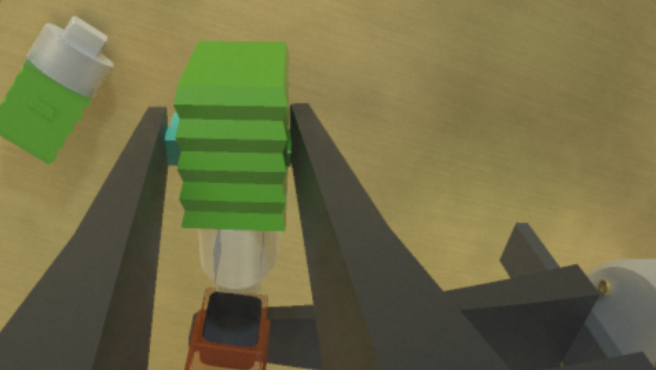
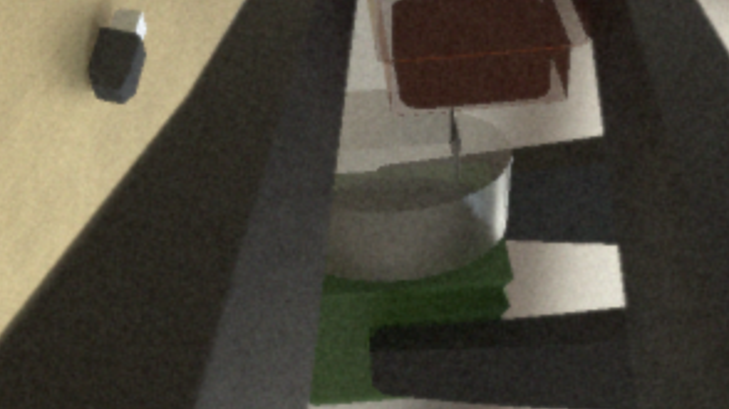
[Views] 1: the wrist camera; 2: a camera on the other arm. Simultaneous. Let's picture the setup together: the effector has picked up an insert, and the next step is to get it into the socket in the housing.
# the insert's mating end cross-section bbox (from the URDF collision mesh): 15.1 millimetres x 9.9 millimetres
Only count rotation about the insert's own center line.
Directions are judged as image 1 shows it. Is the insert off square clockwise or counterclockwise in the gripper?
Clockwise
